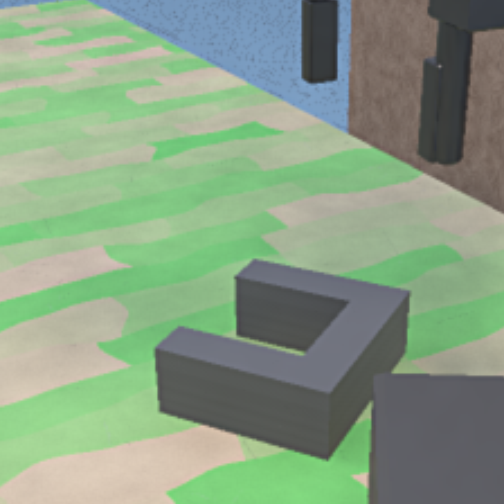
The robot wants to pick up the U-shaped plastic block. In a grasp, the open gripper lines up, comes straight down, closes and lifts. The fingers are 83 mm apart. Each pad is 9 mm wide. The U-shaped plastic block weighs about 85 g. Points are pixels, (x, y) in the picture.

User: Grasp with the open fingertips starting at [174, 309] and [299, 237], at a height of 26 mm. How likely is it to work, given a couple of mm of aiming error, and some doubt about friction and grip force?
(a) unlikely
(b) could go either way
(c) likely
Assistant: b
